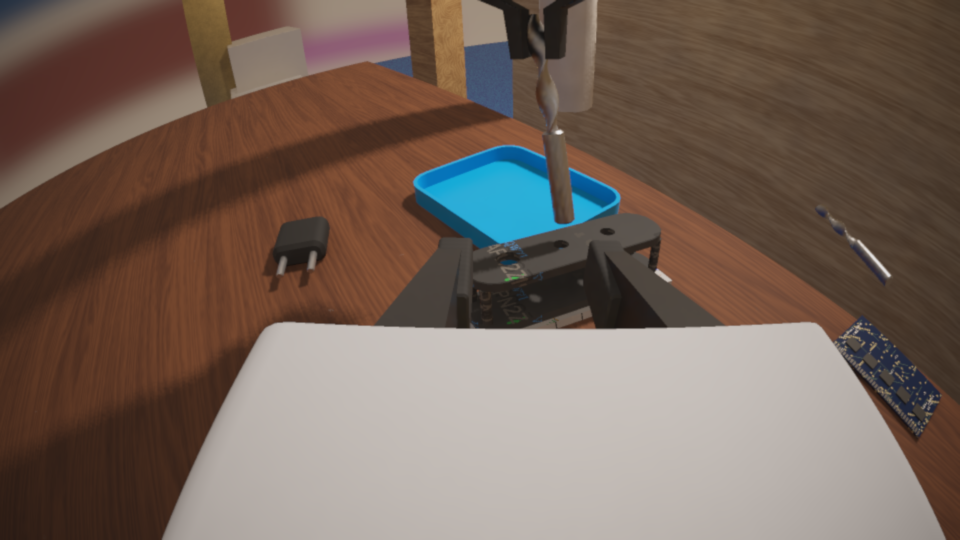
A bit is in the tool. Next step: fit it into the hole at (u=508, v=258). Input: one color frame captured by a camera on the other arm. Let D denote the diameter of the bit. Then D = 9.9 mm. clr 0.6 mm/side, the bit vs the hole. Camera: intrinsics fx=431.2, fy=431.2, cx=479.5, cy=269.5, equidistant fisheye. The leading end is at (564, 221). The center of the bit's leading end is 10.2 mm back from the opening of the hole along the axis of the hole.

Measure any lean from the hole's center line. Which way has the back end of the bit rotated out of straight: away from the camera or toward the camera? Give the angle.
Away from the camera, 9°

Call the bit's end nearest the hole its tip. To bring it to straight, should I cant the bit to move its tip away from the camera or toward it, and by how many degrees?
Tip away from the camera, 9°

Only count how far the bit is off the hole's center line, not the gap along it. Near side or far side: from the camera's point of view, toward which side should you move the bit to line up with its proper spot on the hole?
Near side

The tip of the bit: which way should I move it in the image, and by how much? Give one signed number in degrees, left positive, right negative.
7°

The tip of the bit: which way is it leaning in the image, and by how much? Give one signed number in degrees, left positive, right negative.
-7°

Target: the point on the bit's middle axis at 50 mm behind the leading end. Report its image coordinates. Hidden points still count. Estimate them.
(550, 114)

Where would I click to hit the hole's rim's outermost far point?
(508, 251)

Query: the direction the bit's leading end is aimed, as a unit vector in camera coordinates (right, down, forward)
[0.18, 0.90, 0.39]

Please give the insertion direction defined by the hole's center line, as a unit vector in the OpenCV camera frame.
[0.08, 0.83, 0.55]

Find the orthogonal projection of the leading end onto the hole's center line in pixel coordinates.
(507, 238)

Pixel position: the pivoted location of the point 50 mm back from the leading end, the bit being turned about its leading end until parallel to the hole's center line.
(564, 116)

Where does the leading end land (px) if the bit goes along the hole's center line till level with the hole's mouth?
(564, 240)

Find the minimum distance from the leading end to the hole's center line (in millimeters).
30 mm
